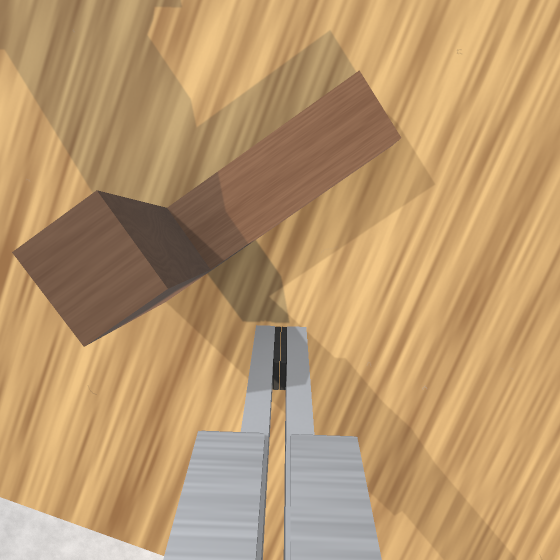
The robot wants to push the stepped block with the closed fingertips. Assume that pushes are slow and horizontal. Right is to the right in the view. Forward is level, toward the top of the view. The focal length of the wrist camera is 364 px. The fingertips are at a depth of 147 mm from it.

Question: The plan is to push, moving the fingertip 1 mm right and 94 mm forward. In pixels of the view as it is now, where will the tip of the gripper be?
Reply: (283, 94)

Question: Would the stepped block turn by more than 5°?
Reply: Yes

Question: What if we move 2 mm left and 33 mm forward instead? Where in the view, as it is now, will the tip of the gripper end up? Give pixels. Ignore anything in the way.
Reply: (276, 257)

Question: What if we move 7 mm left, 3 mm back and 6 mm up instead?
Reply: (261, 352)

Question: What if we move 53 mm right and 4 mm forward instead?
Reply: (413, 329)

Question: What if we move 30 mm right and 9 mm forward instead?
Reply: (354, 317)
